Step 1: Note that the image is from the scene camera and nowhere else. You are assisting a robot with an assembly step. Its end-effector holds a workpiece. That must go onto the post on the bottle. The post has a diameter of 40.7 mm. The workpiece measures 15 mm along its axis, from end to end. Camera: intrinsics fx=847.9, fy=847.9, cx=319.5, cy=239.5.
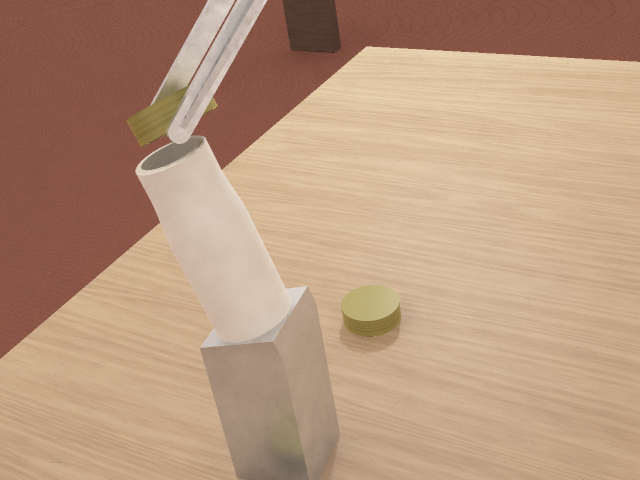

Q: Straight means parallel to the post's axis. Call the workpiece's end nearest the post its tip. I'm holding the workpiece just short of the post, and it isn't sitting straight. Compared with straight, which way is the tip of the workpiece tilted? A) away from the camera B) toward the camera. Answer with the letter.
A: B

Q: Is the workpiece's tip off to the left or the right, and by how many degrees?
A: The right, 2.1°

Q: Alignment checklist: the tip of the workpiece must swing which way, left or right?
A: left

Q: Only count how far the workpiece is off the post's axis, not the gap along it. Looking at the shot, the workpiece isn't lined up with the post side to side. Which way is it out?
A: Right
